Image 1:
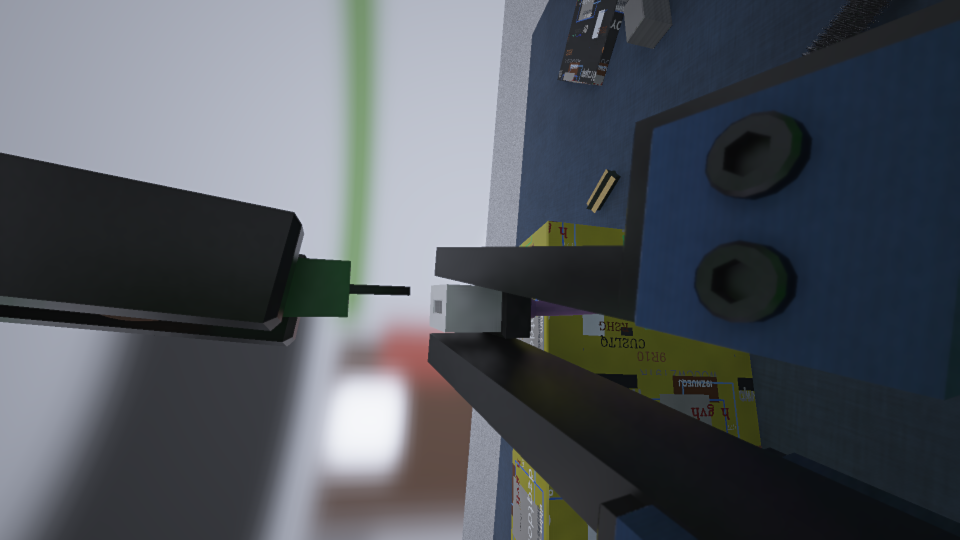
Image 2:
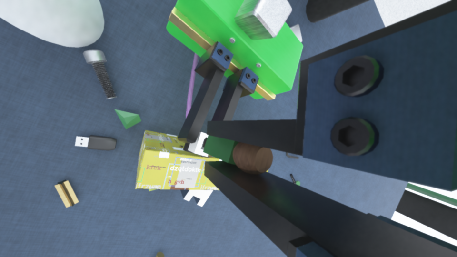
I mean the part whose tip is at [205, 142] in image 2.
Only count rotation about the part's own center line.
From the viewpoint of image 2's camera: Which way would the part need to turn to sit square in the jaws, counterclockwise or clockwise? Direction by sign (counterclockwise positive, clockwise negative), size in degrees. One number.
15.8
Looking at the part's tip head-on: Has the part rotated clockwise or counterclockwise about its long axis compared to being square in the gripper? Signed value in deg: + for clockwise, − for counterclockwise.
-15.8
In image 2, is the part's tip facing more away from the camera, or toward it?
away
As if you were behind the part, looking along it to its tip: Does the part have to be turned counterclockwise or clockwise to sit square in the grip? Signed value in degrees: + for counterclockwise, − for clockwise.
15.8
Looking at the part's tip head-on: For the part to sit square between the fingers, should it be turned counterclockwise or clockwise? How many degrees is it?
15.8° clockwise
